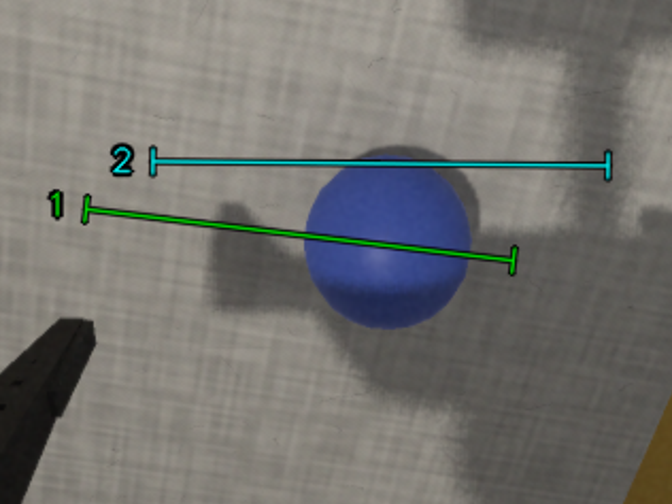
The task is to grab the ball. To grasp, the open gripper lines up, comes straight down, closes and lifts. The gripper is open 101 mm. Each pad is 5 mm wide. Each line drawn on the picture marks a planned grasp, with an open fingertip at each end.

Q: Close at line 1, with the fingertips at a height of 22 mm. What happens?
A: It's held firmly, and lifts cleanly.
